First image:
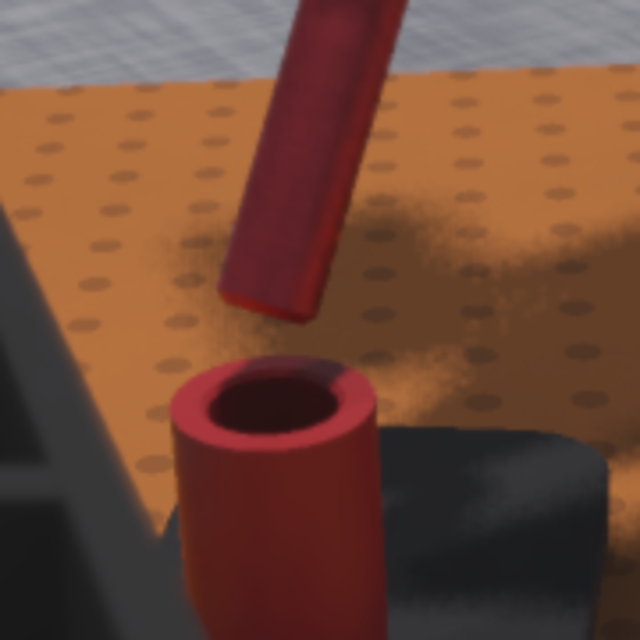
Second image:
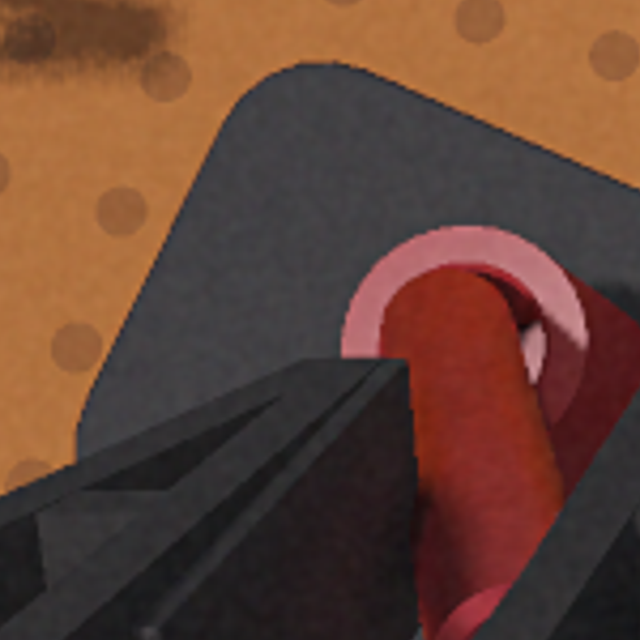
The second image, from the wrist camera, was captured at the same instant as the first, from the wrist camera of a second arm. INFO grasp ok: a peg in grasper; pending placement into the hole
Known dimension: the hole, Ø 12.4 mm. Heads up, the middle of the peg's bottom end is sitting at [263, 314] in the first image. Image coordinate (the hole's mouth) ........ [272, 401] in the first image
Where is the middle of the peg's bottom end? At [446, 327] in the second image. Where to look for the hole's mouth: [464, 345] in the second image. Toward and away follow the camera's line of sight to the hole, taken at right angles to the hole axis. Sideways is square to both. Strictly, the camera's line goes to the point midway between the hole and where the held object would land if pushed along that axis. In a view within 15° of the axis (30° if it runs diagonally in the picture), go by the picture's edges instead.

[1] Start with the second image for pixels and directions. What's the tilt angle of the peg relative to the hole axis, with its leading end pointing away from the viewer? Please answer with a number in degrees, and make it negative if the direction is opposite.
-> 28.6

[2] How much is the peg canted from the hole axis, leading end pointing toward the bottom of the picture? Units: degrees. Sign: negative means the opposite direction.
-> -12.2

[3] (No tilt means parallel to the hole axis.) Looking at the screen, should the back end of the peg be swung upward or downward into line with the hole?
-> upward

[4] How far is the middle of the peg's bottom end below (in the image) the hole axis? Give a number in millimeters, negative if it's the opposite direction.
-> -0.6

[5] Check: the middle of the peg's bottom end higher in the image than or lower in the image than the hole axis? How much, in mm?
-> 0.6 mm higher
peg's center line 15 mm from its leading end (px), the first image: [308, 157]
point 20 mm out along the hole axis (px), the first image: [259, 203]
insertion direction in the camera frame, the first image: [0.05, 0.92, 0.39]
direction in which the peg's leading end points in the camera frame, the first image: [-0.28, 0.96, -0.03]
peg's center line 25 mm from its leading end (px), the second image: [469, 428]
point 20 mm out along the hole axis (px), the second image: [389, 305]
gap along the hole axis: 8.6 mm
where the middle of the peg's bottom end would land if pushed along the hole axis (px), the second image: [476, 343]
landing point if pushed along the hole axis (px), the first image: [268, 396]
